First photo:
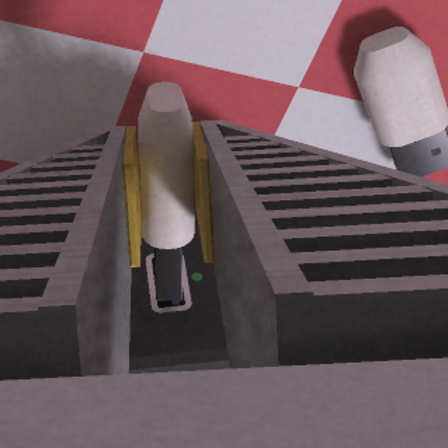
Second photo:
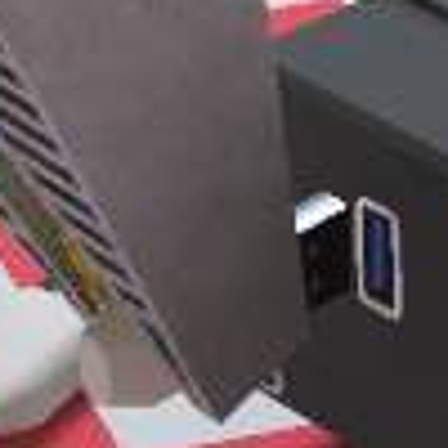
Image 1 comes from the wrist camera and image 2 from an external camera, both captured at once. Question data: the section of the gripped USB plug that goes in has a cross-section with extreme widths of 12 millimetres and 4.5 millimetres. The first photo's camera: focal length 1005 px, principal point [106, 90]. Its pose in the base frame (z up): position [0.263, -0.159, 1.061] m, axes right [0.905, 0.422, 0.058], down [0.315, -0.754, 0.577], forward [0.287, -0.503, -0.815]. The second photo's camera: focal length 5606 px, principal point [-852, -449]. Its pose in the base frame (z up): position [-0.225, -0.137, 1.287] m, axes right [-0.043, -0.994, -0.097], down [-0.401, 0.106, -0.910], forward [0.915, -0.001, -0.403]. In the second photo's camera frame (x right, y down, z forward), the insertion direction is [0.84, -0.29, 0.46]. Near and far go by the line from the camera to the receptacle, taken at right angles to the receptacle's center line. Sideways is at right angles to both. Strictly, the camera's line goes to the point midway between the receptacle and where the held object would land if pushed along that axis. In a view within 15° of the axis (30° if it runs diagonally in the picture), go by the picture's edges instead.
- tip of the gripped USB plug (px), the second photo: [339, 238]
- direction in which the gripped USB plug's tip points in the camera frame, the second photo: [0.85, -0.37, 0.37]
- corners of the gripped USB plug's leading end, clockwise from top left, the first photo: [154, 256], [179, 255], [183, 301], [156, 301]
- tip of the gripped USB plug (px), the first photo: [168, 278]
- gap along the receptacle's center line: 6 mm
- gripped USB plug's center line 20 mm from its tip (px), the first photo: [166, 182]
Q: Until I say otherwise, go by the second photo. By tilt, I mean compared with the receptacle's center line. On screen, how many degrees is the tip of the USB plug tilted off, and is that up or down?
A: 3°, up
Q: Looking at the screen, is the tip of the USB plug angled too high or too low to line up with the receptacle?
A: Too high
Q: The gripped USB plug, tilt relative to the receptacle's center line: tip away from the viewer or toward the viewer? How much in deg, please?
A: 6 degrees toward
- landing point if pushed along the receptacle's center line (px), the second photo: [379, 219]
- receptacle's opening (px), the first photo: [168, 281]
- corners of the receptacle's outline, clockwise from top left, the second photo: [363, 204], [393, 220], [393, 311], [364, 295]
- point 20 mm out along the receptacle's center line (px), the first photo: [162, 198]
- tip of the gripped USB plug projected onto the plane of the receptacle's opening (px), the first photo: [169, 303]
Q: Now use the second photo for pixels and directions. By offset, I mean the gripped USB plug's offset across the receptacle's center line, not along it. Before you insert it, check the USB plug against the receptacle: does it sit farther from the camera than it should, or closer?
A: Closer
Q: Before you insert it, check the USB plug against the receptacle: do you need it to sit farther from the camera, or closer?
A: Farther
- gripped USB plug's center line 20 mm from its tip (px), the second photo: [204, 311]
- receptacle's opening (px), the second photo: [378, 258]
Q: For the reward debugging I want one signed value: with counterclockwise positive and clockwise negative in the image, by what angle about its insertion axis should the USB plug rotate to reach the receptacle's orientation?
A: 4°
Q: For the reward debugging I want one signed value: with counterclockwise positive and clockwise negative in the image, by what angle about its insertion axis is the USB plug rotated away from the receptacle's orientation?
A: -4°
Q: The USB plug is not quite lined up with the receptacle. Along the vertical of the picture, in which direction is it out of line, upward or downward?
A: Upward
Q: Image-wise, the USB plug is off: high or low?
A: High
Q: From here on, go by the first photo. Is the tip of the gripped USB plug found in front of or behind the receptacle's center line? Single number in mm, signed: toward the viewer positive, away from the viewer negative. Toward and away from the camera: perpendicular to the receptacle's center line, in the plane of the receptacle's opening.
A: 5
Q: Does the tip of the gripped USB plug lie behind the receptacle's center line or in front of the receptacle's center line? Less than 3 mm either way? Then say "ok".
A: in front
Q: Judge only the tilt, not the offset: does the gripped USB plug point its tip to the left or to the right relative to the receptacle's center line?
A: left
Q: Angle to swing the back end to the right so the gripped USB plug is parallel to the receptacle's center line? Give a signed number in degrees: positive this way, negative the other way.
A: -2
